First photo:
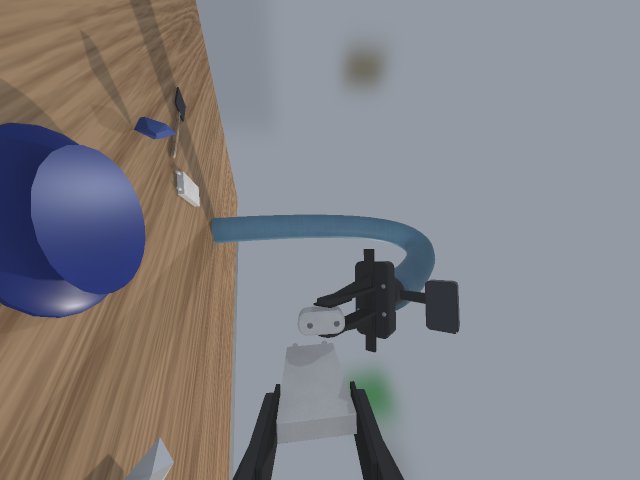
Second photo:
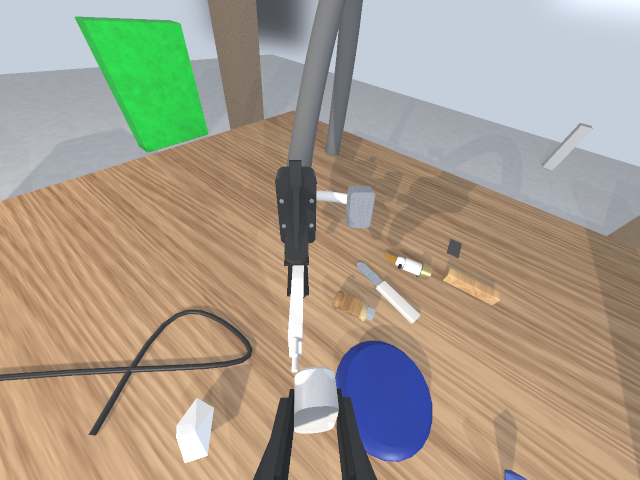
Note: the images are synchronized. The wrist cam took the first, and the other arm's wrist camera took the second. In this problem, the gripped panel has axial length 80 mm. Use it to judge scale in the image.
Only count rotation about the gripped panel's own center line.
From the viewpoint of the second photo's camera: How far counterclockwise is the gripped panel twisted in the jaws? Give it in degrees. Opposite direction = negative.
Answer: -2

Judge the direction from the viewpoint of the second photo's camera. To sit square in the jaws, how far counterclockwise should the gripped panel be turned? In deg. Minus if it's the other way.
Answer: 2
